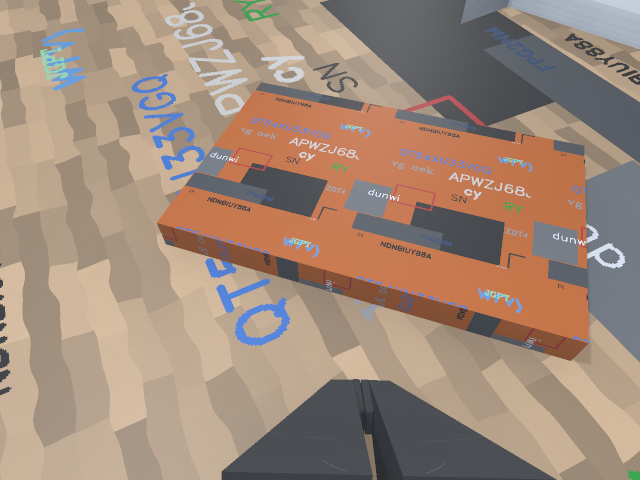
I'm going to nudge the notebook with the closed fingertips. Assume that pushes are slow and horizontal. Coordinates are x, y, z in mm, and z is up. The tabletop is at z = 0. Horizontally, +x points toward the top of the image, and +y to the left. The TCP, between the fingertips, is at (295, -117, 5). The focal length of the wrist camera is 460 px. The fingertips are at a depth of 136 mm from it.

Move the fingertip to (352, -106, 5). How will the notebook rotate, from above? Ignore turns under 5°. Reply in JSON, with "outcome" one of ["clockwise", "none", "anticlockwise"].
{"outcome": "clockwise"}
